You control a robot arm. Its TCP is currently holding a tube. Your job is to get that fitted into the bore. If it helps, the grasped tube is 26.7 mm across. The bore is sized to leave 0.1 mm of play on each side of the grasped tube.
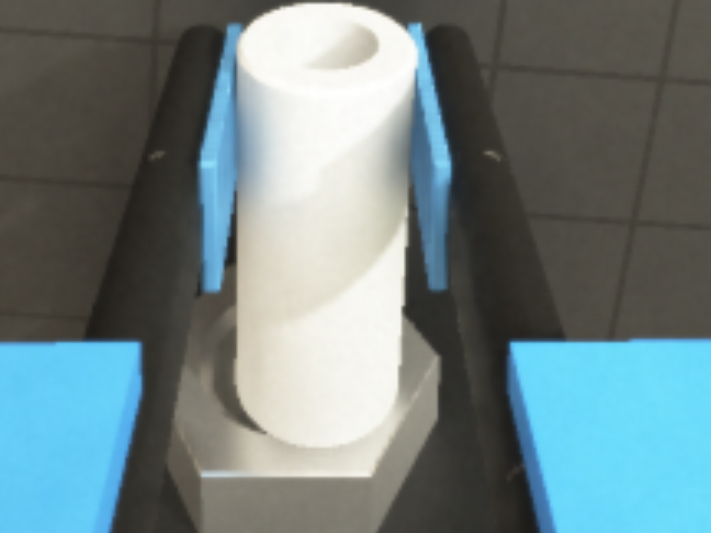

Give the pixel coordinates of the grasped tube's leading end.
(317, 374)
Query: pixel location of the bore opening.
(290, 355)
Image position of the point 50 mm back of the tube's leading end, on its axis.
(324, 106)
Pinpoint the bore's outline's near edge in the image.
(290, 424)
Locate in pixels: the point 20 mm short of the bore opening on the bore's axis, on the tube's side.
(289, 255)
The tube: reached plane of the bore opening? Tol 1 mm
Yes
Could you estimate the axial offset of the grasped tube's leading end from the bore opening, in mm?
0.5 mm
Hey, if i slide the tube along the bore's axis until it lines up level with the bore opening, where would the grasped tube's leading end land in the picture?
(317, 377)
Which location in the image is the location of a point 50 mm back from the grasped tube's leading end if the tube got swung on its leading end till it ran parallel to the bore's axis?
(316, 106)
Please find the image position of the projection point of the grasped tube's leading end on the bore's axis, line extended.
(290, 353)
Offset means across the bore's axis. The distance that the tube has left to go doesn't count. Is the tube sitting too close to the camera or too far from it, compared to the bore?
Too close
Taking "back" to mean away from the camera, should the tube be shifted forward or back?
back
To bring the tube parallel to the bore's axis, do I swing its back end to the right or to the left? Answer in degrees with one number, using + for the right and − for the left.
-1.5
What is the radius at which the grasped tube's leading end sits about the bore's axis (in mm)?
6.3 mm
